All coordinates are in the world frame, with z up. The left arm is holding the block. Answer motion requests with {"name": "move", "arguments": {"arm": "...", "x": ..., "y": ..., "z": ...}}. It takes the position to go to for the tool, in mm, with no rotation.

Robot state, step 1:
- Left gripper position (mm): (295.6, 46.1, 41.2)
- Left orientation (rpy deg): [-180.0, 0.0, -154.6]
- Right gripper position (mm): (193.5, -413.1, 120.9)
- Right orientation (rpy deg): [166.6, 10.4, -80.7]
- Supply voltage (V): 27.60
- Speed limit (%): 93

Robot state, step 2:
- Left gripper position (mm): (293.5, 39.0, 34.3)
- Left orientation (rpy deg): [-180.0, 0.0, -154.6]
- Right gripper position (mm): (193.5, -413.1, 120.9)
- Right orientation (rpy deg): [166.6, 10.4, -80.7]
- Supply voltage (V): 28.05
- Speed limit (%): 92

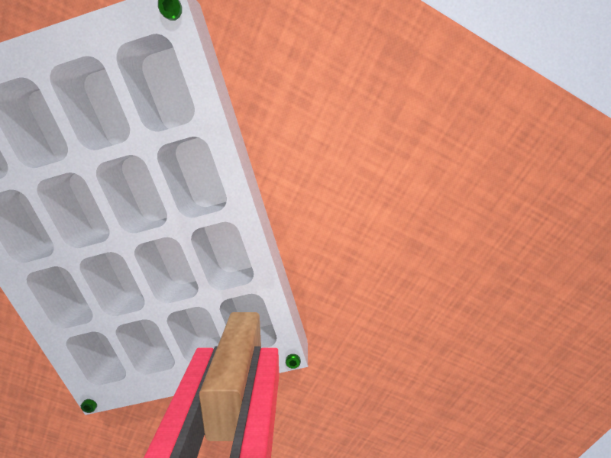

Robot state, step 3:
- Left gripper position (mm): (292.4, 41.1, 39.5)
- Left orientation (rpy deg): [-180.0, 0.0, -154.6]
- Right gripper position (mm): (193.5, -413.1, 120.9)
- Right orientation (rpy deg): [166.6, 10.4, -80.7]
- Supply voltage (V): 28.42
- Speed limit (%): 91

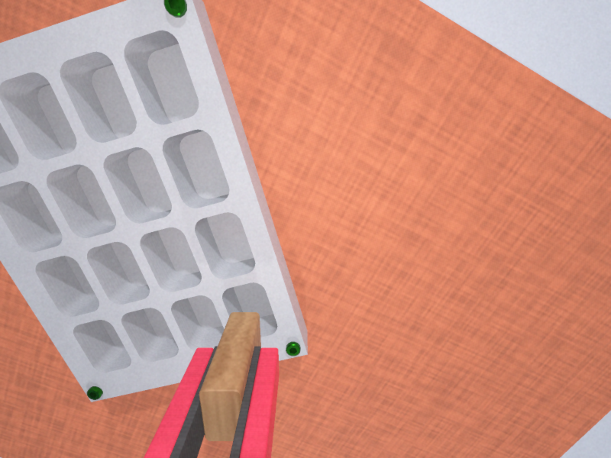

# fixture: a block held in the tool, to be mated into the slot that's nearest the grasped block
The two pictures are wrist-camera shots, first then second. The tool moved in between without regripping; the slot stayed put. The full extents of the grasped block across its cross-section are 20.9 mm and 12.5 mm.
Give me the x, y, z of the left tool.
(292.4, 41.1, 39.5)
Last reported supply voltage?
28.42 V
